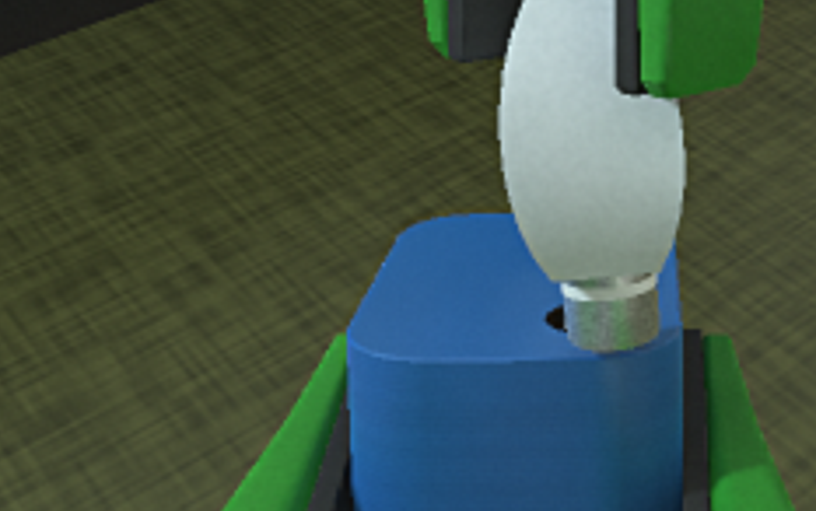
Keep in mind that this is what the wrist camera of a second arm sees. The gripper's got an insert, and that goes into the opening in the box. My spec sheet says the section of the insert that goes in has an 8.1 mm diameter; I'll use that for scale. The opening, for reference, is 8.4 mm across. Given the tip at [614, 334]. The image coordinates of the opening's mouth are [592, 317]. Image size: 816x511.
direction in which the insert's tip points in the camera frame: [0.09, 0.99, 0.14]
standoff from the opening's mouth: 0.2 cm
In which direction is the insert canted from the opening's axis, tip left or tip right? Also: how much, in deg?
5 degrees right
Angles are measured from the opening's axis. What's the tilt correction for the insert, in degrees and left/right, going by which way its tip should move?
5° left
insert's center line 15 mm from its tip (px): [597, 166]
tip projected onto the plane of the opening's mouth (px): [614, 354]
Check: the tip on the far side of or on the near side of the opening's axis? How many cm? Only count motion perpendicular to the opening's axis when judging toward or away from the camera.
0.9 cm to the near side
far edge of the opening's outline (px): [592, 301]
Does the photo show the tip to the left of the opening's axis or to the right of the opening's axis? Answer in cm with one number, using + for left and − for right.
-0.2
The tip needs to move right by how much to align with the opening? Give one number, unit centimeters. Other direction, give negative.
-0.2
